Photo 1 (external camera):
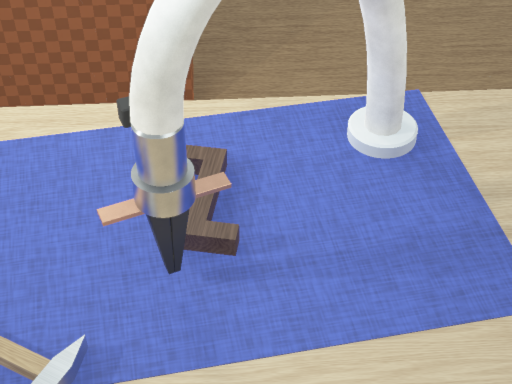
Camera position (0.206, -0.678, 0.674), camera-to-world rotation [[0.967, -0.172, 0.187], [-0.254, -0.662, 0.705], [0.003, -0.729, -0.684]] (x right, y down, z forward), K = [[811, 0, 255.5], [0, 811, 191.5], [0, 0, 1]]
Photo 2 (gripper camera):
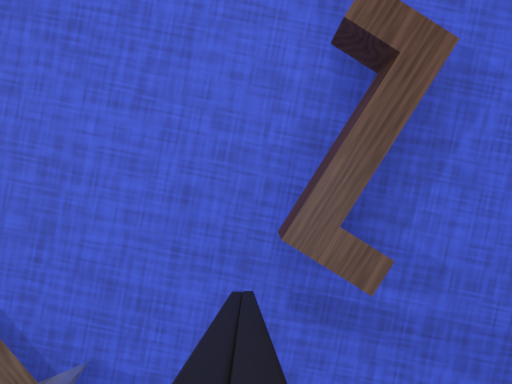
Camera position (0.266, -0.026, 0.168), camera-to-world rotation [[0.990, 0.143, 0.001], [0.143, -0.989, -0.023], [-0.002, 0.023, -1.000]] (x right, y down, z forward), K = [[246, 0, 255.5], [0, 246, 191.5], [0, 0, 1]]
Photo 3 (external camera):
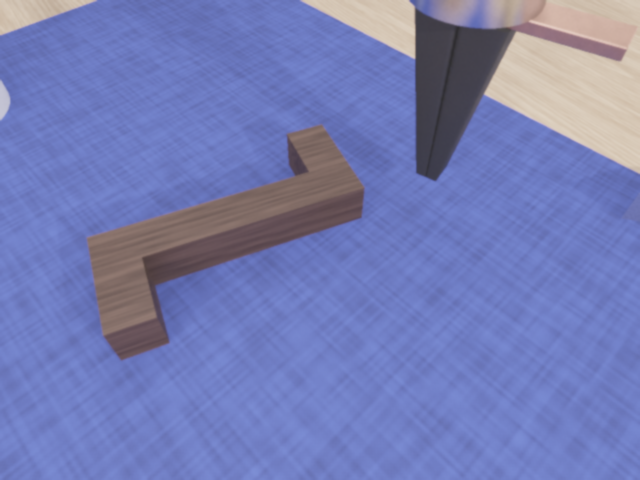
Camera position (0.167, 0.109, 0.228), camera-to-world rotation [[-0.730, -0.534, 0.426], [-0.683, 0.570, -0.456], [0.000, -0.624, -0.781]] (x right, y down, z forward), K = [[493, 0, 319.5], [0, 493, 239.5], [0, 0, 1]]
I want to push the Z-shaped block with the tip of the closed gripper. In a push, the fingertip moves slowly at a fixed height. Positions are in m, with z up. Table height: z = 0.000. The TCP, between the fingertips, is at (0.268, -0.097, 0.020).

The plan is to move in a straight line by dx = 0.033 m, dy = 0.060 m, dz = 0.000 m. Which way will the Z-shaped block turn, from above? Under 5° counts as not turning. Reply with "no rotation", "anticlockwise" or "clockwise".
no rotation

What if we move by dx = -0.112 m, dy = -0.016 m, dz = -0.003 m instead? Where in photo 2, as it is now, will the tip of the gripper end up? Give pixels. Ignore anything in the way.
(60, 300)

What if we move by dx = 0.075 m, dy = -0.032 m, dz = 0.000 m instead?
(357, 371)

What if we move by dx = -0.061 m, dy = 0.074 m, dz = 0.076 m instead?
(56, 149)
